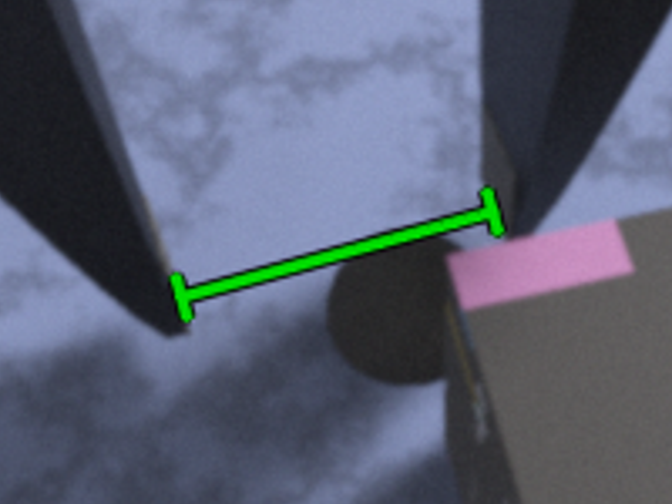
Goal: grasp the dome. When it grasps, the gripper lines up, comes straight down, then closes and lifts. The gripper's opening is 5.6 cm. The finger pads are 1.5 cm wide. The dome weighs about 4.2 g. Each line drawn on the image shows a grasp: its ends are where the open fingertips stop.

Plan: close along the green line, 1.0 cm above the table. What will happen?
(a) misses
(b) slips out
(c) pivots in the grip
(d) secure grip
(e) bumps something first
b
